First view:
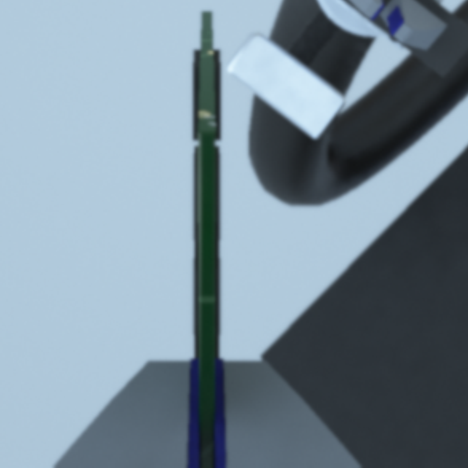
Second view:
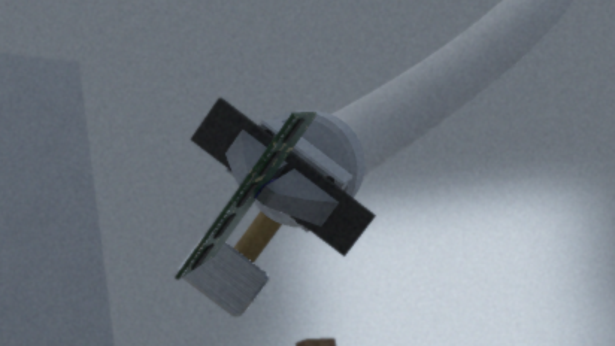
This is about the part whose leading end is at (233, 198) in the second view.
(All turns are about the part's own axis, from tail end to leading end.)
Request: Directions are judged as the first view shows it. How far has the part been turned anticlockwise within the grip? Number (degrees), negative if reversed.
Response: 0.0
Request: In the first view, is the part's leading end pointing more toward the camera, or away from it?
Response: away
